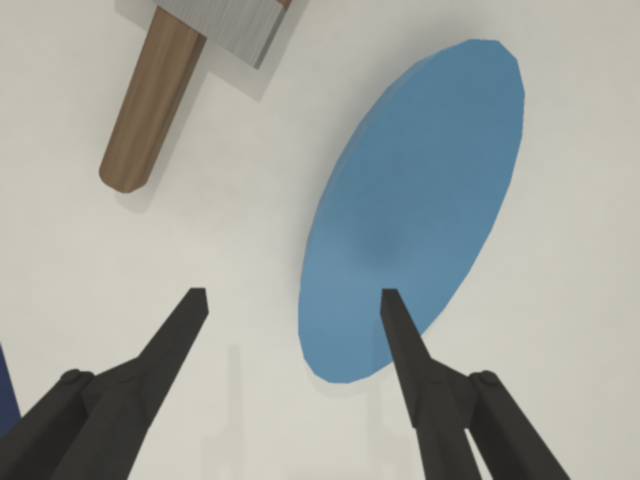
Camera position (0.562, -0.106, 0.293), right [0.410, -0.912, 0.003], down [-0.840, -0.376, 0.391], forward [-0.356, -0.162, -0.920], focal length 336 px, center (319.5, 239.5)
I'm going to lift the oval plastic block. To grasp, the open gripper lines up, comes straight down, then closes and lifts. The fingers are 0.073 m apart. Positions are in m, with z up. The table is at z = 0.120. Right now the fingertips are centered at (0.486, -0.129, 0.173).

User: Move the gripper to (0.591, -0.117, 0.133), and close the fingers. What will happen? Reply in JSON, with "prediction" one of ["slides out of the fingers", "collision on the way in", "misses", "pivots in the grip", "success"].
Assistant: {"prediction": "collision on the way in"}

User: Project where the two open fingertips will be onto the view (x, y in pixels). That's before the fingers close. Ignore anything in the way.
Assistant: (283, 39) and (460, 40)

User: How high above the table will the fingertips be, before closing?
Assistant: 0.013 m

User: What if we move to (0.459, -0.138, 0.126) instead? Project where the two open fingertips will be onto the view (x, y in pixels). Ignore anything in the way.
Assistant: (232, 297) and (358, 298)

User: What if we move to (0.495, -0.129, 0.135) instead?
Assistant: (235, 245) and (377, 246)

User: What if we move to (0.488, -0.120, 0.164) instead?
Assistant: (196, 278) and (363, 279)

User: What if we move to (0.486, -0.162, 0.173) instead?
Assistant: (280, 327) and (447, 327)
